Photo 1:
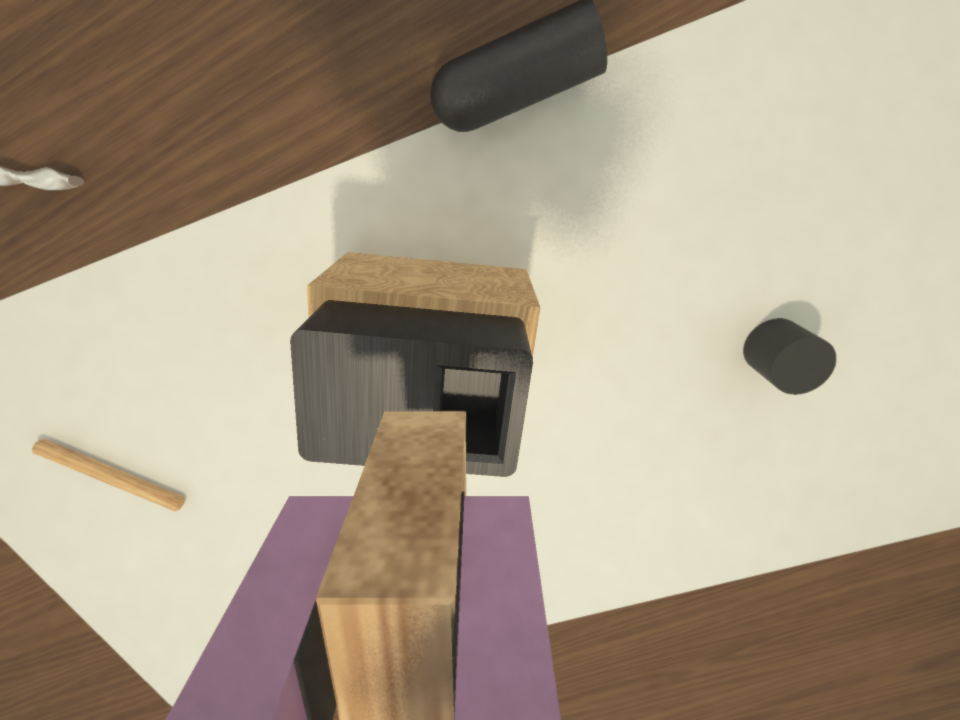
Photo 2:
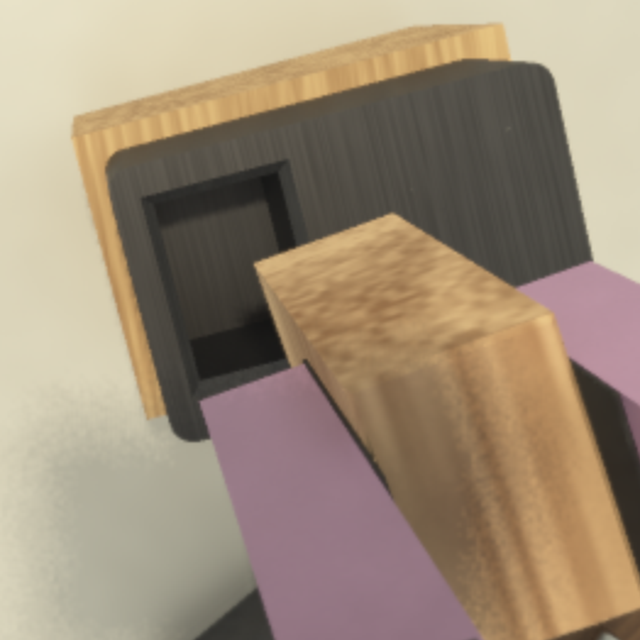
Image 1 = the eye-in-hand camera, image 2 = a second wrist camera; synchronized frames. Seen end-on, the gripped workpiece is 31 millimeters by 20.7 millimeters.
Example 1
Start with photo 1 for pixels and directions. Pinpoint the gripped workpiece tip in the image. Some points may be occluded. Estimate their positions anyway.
[427, 460]
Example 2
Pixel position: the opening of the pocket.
[471, 417]
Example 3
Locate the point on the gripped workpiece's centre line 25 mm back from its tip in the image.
[416, 525]
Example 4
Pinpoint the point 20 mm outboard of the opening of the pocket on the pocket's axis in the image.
[470, 451]
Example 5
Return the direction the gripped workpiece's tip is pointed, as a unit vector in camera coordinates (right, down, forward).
[0.00, -0.41, 0.91]
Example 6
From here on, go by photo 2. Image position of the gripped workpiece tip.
[357, 337]
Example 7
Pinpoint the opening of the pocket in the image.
[240, 279]
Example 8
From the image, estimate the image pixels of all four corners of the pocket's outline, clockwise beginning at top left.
[154, 206], [280, 173], [324, 352], [201, 384]
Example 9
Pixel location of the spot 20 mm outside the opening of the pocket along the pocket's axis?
[257, 306]
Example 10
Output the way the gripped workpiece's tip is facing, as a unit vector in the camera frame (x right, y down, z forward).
[0.00, -0.14, 0.99]
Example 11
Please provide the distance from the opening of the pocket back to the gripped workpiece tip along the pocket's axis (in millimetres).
33
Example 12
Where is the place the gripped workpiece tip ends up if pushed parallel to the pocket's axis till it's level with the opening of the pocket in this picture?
[312, 288]
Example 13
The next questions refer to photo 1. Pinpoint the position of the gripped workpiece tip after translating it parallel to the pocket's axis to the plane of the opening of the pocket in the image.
[437, 402]
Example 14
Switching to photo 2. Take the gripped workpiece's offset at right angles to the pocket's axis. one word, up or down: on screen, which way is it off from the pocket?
down
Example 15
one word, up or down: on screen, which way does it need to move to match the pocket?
up
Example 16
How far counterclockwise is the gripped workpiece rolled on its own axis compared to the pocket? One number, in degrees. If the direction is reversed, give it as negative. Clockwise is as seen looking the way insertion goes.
6
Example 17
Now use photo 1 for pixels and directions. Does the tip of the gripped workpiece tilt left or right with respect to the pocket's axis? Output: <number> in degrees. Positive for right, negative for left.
0
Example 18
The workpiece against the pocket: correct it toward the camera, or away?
away
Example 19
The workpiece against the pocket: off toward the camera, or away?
toward the camera
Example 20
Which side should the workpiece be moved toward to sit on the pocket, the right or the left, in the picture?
right
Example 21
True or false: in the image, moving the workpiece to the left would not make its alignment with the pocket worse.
False
